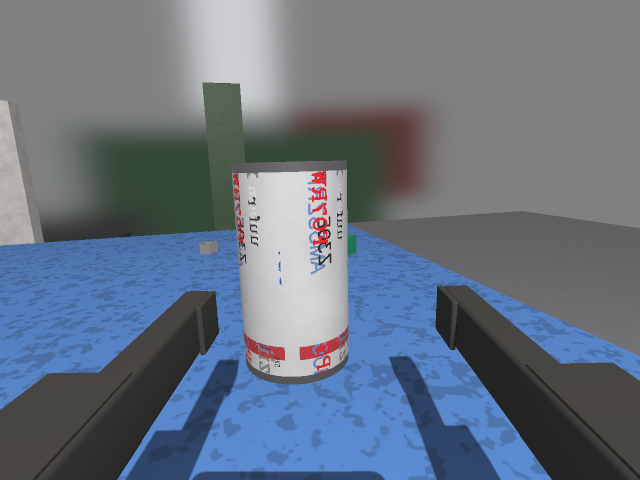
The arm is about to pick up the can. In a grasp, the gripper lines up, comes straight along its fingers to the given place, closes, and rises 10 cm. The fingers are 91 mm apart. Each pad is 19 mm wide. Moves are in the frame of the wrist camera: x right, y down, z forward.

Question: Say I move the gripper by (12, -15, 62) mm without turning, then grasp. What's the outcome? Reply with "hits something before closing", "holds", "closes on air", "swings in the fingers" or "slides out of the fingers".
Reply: hits something before closing
